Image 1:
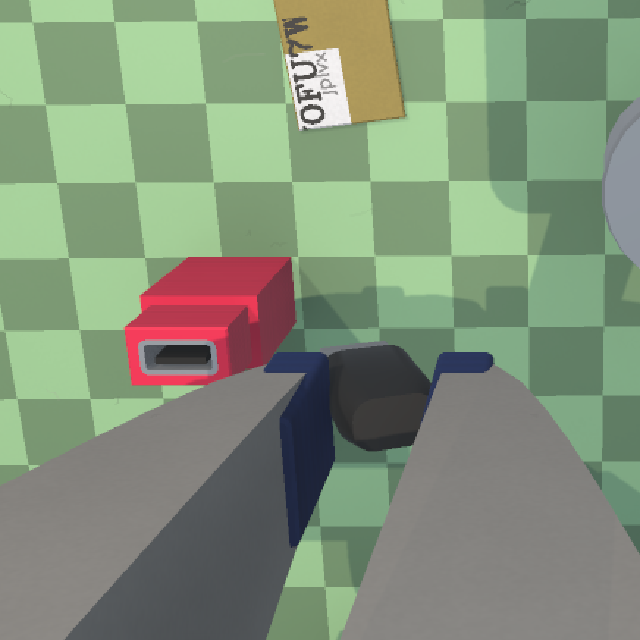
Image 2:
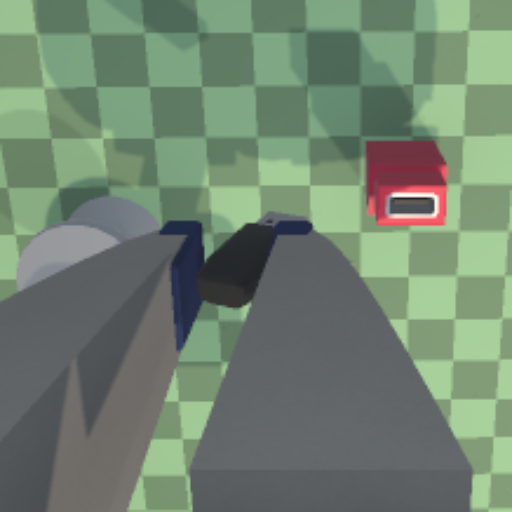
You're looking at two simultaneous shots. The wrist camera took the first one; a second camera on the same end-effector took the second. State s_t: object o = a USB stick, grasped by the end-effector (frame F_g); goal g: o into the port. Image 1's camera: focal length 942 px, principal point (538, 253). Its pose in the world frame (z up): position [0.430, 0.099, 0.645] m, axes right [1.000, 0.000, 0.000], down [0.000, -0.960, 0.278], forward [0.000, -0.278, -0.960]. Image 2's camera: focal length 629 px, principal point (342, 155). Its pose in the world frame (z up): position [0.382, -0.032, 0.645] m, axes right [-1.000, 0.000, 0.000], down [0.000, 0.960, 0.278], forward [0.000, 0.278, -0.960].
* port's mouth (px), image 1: (178, 357)
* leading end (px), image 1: (353, 355)
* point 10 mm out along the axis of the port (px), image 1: (157, 379)
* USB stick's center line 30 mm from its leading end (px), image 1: (387, 409)
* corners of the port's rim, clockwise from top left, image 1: (143, 345), (210, 345), (212, 370), (146, 370)
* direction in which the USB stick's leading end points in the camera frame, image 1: [-0.35, -0.18, 0.92]
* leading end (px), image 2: (288, 221)
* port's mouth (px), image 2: (411, 205)
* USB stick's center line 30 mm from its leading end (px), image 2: (233, 277)
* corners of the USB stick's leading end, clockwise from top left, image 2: (268, 210), (308, 216), (309, 231), (269, 225)
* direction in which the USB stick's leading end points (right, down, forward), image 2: [0.35, -0.34, 0.87]
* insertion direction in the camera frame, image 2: [0.00, -0.28, 0.96]
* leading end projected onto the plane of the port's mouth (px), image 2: (290, 214)
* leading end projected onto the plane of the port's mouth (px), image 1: (358, 345)

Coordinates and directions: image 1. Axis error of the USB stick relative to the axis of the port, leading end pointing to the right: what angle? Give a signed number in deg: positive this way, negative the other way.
-21

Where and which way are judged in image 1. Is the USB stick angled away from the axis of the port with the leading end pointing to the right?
no

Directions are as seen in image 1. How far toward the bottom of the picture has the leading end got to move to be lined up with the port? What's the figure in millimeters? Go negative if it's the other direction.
2.5

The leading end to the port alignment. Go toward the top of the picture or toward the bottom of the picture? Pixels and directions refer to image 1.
down

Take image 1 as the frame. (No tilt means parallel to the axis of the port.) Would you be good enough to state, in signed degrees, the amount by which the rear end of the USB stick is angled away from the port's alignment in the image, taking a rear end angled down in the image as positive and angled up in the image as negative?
-5°

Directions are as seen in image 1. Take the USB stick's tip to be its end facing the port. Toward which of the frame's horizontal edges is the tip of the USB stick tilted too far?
Toward the bottom edge

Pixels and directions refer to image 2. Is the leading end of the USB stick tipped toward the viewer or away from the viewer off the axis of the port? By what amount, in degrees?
toward, 5 deg

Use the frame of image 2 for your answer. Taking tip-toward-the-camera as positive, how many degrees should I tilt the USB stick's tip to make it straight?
-5 degrees
